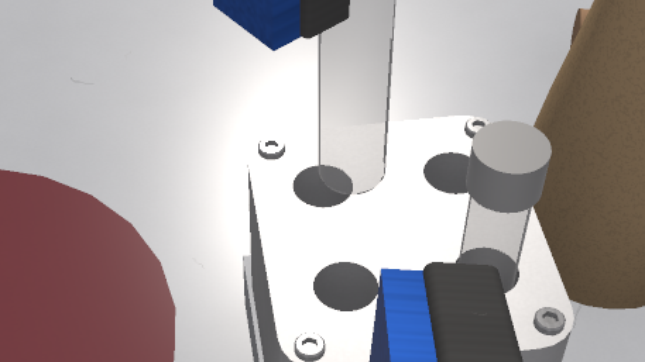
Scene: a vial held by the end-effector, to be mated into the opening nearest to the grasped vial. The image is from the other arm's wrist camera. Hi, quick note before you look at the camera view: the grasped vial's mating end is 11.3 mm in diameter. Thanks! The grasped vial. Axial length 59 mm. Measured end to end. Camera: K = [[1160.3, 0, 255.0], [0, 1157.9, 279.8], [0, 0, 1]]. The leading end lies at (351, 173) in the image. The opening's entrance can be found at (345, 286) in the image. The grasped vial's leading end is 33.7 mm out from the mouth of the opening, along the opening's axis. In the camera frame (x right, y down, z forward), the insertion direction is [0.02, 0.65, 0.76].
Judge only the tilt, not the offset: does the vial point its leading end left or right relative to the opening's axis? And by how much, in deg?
1 degree right

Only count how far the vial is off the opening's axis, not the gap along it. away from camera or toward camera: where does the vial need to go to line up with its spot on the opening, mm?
away from camera, 3.5 mm

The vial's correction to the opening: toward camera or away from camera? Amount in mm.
Away from camera, 3.5 mm.
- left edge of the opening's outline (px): (313, 284)
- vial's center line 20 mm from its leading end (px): (354, 81)
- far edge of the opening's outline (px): (347, 262)
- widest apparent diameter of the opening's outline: 65 px
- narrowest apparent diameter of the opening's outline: 49 px
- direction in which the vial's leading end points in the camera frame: [0.04, 0.65, 0.76]
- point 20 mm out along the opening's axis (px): (350, 214)
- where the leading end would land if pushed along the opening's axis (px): (343, 300)
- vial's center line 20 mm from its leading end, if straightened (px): (357, 81)
